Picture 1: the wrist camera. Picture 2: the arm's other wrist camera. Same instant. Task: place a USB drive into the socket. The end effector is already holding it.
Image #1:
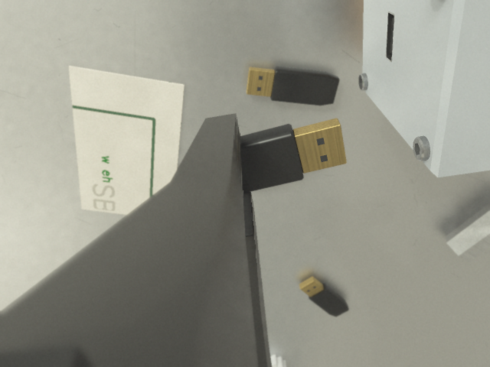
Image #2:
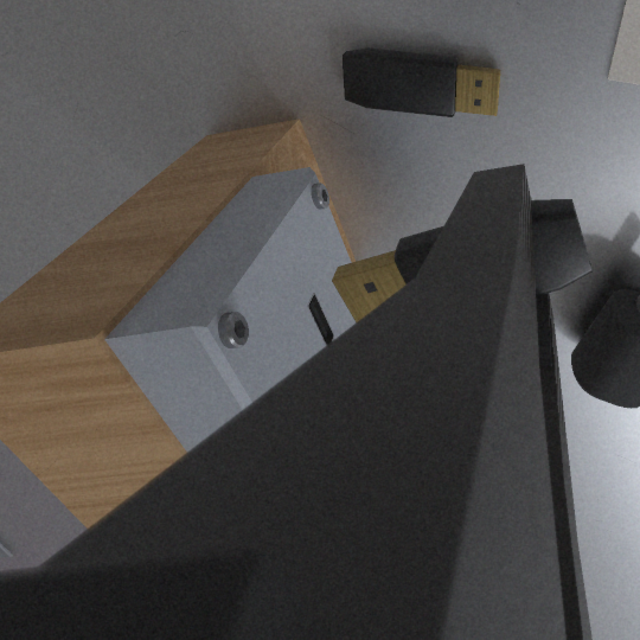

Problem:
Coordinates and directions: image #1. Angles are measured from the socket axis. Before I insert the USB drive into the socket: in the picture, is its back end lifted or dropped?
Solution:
Dropped
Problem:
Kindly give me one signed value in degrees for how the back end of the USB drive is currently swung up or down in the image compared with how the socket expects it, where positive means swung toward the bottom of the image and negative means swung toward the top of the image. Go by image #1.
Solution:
+6°
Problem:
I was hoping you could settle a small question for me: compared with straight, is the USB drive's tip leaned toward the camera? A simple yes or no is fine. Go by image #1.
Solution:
Yes
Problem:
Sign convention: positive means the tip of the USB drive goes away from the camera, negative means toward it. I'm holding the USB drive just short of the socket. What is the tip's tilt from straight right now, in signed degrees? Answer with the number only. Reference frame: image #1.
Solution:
-4
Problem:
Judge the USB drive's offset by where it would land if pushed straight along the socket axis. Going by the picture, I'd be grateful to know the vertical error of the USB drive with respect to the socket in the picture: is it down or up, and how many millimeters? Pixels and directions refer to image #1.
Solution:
Down, 25.4 mm
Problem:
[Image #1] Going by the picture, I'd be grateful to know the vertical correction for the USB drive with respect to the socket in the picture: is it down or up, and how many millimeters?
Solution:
Up, 25.4 mm
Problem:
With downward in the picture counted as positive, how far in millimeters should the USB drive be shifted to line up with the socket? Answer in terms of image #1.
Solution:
-25.4 mm
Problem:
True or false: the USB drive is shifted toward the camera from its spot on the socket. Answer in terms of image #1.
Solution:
True
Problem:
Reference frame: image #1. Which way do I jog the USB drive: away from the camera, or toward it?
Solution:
away
